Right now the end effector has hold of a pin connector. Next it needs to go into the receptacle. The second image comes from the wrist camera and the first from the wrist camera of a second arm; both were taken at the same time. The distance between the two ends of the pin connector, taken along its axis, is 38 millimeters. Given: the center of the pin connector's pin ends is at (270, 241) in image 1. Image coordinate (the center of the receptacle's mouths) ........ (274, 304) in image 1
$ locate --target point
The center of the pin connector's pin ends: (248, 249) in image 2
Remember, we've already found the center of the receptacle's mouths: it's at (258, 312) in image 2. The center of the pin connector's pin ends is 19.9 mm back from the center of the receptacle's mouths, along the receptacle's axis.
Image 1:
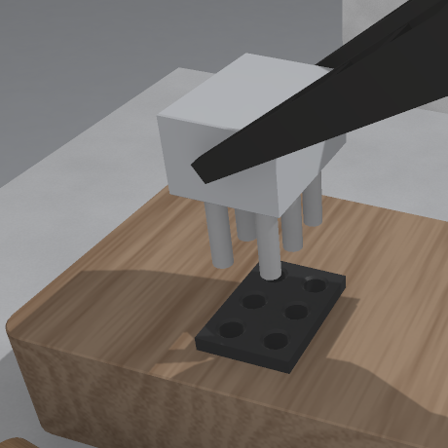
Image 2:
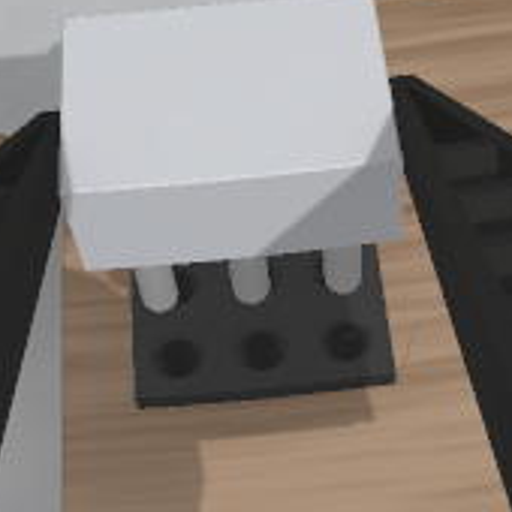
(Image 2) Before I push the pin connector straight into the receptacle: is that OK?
Yes. It's lined up and straight, so slide it straight in.
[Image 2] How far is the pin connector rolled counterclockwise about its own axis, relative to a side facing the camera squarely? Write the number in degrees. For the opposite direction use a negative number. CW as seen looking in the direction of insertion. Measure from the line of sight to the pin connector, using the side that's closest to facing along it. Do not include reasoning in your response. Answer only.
-3
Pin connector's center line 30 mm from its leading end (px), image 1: (261, 127)
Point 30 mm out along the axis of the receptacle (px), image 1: (266, 205)
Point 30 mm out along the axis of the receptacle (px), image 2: (242, 211)
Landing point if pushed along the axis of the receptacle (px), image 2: (258, 313)
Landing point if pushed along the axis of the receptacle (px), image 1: (275, 304)
